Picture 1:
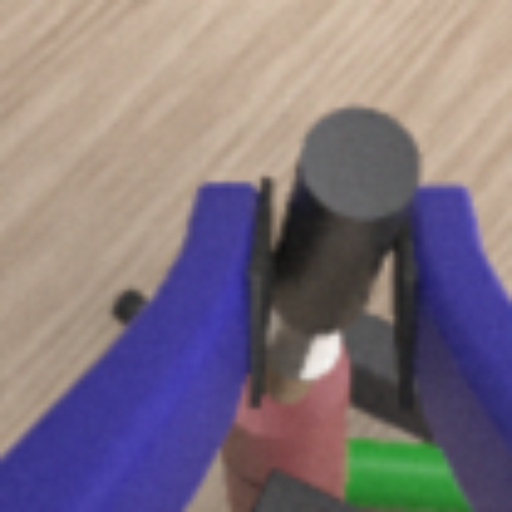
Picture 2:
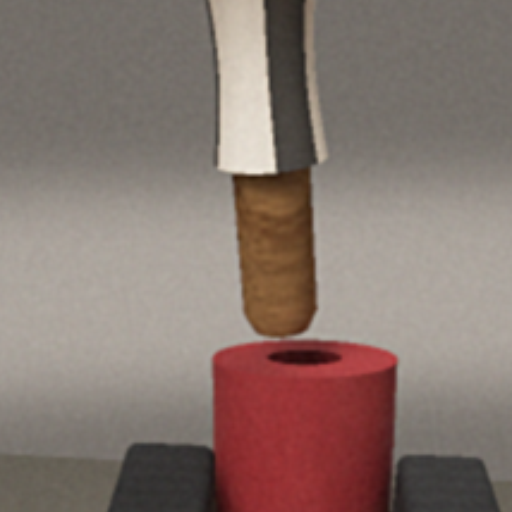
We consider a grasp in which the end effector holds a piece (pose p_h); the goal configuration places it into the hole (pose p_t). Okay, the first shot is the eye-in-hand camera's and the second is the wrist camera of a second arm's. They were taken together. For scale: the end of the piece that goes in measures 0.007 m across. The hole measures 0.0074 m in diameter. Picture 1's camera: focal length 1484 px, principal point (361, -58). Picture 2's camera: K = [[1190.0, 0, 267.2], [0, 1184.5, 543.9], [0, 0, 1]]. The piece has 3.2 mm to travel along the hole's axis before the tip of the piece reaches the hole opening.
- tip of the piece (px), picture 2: (281, 327)
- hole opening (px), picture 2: (304, 357)
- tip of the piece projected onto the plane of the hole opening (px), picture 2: (281, 360)
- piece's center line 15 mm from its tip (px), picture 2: (271, 167)
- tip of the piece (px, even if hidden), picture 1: (285, 380)
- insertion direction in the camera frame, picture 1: [-0.02, 0.67, 0.74]

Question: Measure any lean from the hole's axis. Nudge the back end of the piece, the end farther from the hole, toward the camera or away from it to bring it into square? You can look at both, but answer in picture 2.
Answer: Away from it

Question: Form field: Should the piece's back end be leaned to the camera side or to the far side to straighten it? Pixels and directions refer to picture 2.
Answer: The back end should be leaned 10° to the far side.
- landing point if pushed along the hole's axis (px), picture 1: (285, 391)

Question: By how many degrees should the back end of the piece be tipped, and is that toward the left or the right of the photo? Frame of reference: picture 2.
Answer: 4°, toward the right.

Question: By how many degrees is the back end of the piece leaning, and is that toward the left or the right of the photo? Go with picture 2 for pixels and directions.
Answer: 4°, toward the left.

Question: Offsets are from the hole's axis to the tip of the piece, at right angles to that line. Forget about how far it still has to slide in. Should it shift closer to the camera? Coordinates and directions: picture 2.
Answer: No

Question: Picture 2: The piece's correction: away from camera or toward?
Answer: Away from the camera.
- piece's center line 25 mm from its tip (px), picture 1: (309, 310)
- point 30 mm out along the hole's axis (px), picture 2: (310, 22)
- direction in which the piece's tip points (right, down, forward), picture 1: [-0.15, 0.56, 0.81]
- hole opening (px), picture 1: (281, 371)

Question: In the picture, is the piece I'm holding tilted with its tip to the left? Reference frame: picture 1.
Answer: Yes

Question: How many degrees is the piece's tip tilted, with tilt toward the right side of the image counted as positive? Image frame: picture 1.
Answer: -7°
